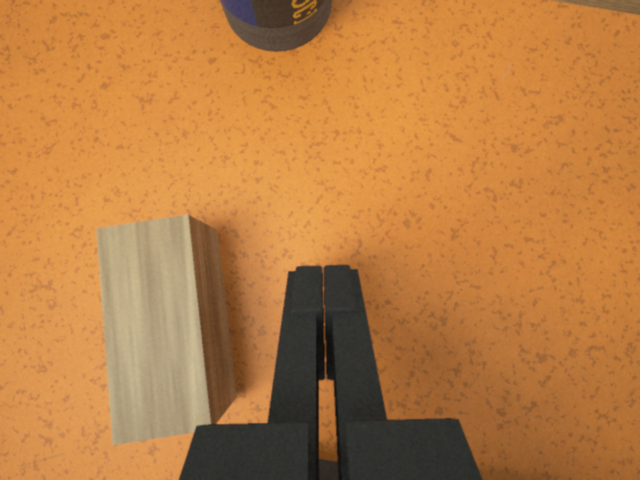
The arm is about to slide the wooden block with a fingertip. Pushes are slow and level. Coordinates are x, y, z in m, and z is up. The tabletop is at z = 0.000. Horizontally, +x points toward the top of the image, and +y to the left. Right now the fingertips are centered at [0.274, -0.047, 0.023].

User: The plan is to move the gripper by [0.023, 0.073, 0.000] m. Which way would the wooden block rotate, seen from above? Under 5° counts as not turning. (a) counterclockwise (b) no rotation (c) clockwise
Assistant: a
